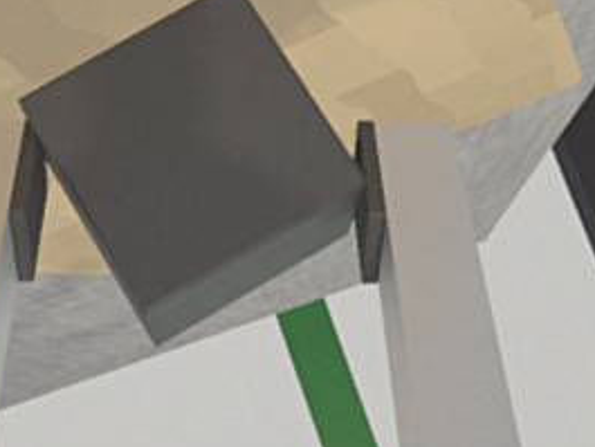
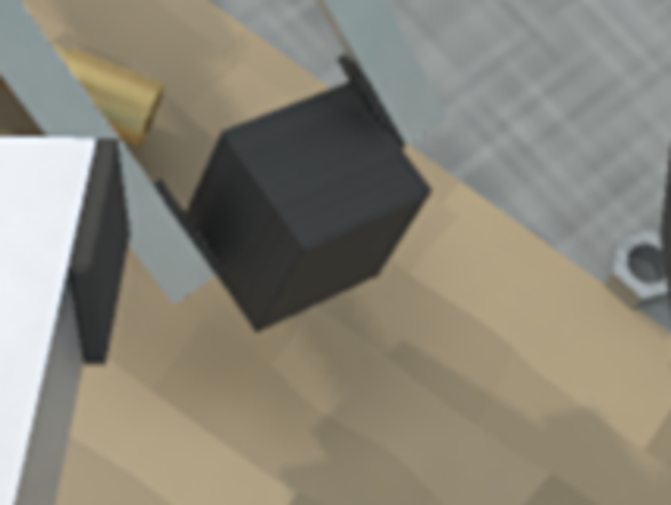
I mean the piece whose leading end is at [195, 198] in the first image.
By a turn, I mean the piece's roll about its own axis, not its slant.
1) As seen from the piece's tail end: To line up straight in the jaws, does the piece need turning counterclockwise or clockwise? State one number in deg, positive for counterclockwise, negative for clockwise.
-31
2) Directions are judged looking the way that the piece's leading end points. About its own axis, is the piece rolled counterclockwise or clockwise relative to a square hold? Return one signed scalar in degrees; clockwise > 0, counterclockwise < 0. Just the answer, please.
-31
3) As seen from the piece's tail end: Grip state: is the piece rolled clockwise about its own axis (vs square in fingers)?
No
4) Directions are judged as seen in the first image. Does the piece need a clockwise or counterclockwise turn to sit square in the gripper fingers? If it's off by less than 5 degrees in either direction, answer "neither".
Clockwise
